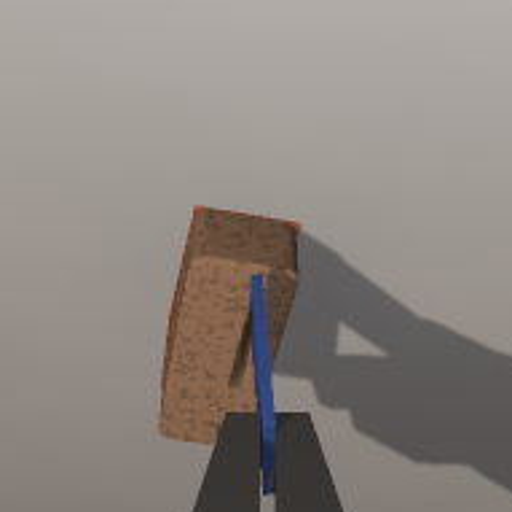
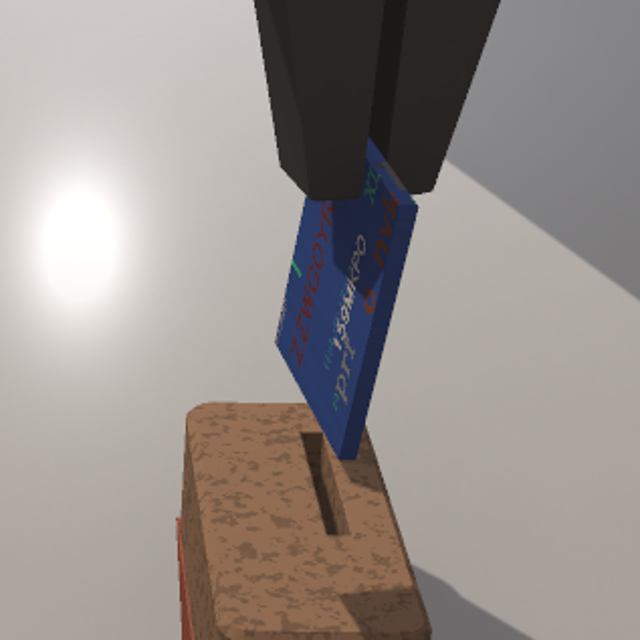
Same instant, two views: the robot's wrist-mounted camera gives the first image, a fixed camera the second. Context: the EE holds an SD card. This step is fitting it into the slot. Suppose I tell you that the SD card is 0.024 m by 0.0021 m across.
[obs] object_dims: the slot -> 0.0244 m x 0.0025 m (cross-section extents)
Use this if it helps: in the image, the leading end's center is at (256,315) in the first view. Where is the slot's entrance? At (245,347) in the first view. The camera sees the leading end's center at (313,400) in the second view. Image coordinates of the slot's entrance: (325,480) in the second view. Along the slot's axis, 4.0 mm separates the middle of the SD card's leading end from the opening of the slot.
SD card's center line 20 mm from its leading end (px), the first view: (264,403)
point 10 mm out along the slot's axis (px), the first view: (244,383)
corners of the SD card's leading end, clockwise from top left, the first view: (250,273), (262,273), (262,353), (252,353)
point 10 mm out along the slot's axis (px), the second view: (332,399)
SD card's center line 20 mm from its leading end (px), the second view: (348,248)
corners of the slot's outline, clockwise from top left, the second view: (301,431), (322,432), (351,534), (327,534)
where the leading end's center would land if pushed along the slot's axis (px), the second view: (310,431)
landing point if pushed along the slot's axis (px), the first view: (256,301)
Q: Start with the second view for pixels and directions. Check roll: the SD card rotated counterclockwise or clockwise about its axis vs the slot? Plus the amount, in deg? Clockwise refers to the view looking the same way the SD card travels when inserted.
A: 12° counterclockwise
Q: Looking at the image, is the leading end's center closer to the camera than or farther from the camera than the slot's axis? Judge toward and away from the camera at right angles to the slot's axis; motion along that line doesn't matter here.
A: farther
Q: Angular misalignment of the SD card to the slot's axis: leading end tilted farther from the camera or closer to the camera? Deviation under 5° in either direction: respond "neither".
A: farther
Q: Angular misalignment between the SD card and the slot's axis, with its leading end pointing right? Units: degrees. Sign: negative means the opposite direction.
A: -7
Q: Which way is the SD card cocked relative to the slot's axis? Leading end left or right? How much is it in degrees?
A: 7° left
